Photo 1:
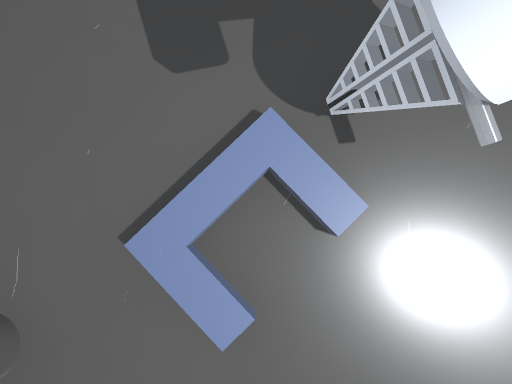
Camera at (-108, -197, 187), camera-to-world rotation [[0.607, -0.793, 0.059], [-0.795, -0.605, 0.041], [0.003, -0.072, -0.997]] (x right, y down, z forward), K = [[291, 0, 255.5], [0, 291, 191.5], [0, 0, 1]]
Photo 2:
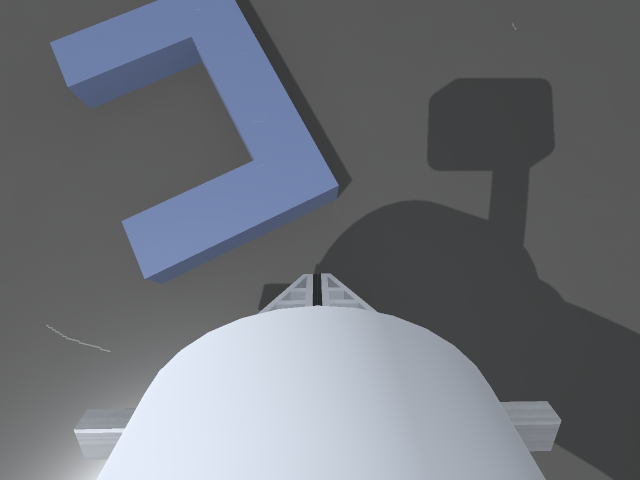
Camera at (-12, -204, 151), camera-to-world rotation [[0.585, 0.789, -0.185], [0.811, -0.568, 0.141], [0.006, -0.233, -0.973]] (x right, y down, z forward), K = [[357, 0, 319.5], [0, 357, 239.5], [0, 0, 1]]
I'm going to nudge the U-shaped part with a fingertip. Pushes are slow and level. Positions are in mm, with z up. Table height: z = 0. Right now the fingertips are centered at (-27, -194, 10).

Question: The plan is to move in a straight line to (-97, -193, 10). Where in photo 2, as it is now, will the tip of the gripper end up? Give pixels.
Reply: (225, 146)

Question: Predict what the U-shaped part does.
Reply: It slides along with almost no turn.

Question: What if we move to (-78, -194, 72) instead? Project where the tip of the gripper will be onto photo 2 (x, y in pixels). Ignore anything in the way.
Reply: (199, 85)

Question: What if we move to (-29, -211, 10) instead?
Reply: (279, 299)

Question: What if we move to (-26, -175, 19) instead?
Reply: (359, 248)
